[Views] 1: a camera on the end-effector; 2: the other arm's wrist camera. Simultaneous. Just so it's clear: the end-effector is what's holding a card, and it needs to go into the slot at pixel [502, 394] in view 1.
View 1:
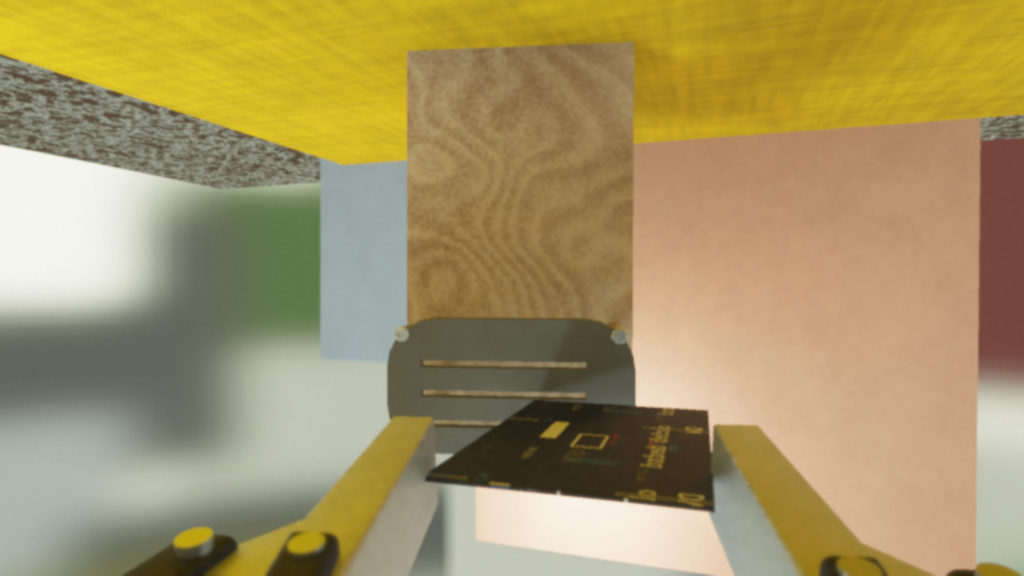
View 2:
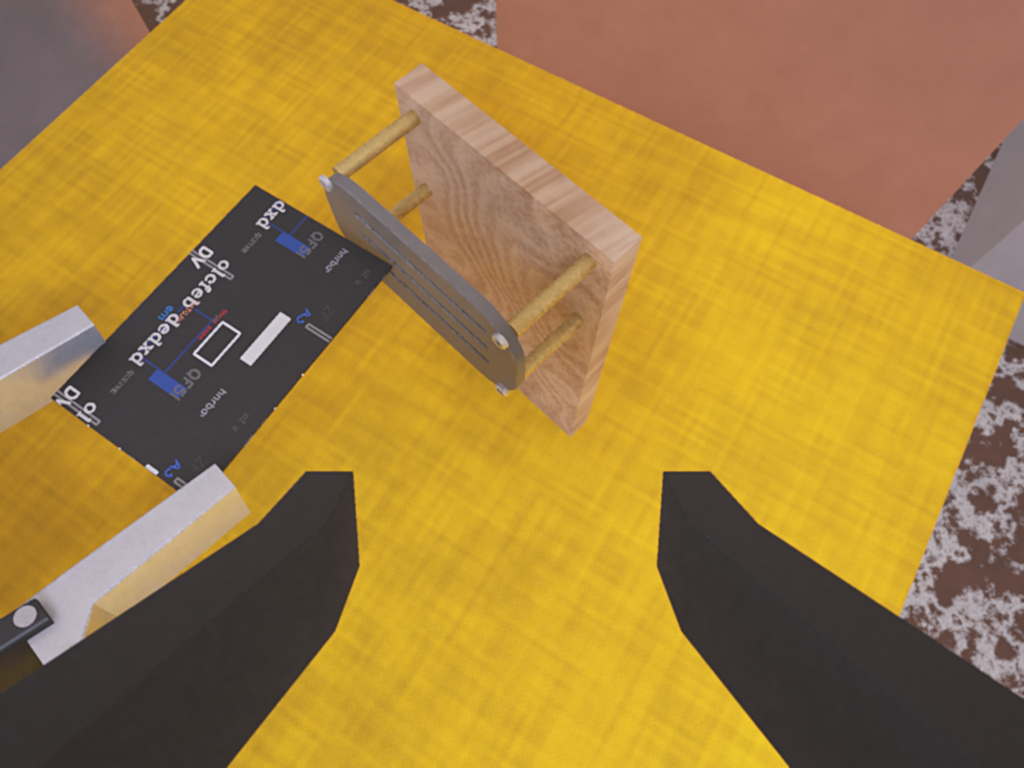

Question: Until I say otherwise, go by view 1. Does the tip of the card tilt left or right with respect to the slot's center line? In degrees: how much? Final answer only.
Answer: 11.6 degrees right
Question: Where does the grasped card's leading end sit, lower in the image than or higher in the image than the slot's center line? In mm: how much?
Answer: 2 mm lower
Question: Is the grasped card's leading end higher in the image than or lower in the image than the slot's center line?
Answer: lower
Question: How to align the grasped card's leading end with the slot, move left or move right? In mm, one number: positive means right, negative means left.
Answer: -37
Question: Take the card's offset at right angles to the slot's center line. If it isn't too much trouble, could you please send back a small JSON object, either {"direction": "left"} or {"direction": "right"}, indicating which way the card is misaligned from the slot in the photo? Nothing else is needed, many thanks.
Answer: {"direction": "right"}
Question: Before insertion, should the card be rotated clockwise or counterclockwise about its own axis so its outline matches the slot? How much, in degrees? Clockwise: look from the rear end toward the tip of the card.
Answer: 0.0 degrees
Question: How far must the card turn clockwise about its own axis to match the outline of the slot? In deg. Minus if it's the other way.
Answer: 0.0
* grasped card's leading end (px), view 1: [618, 405]
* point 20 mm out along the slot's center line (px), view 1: [494, 406]
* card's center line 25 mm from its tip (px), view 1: [606, 422]
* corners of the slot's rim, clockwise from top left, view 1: [422, 390], [584, 393], [584, 399], [422, 396]
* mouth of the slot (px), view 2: [421, 288]
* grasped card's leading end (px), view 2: [322, 224]
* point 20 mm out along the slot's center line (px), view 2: [371, 331]
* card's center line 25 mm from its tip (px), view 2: [269, 284]
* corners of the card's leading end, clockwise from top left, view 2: [258, 186], [389, 263], [389, 264], [259, 188]
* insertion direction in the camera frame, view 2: [0.71, -0.66, 0.27]
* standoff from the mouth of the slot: 7 mm
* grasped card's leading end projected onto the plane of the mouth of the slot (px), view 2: [339, 211]
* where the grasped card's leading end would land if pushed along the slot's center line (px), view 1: [616, 401]
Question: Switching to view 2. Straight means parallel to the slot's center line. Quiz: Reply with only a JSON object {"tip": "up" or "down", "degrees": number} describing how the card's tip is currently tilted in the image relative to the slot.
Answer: {"tip": "up", "degrees": 10.0}
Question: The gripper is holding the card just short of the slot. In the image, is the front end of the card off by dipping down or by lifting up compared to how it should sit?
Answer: up
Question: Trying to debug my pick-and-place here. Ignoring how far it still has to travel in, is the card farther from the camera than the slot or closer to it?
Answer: Farther
